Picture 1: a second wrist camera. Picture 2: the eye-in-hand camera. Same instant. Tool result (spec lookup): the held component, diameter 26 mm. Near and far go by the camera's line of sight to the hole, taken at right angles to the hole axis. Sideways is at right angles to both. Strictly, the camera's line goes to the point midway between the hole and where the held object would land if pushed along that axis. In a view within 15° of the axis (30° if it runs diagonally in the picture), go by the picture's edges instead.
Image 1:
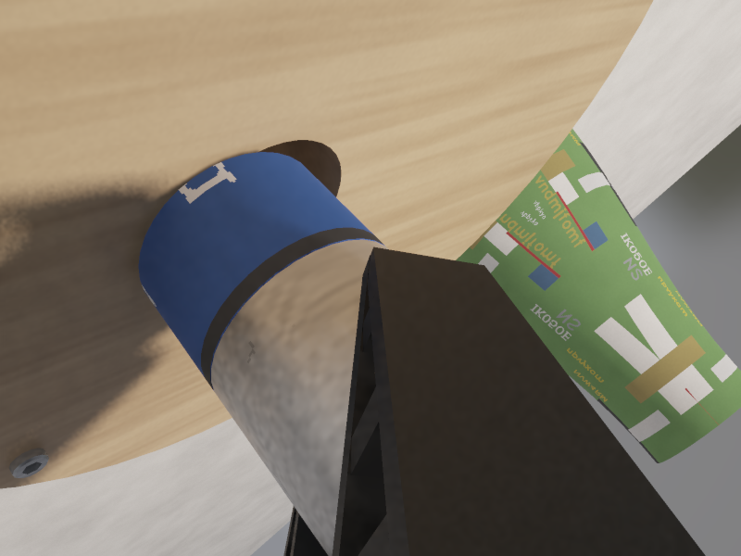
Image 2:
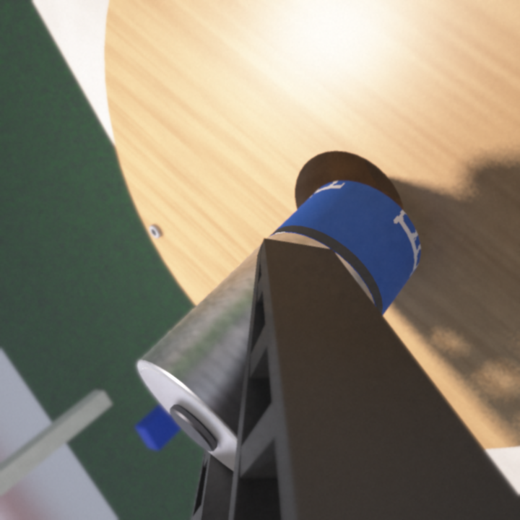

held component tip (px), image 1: [233, 237]
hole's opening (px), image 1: [262, 218]
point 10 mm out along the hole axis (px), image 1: [305, 269]
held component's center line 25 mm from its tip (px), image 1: [346, 370]
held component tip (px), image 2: [361, 233]
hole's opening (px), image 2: [345, 210]
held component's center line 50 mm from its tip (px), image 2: [196, 424]
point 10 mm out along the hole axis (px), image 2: [319, 232]
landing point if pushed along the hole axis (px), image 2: [365, 229]
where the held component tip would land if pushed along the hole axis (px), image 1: [226, 227]
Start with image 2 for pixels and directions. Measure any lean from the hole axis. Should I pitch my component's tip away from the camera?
Yes.
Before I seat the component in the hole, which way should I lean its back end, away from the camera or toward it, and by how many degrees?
Toward the camera, by 7 degrees.
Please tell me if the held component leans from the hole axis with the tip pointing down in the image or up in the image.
up
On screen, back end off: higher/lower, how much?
Lower, 4°
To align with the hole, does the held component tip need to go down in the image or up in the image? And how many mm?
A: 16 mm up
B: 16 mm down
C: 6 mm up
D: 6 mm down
C
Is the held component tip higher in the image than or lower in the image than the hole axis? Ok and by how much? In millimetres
lower, 6 mm
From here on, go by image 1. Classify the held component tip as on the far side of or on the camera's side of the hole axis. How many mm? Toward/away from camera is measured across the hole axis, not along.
camera's side, 4 mm
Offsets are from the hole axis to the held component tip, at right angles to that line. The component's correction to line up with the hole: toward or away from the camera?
Away
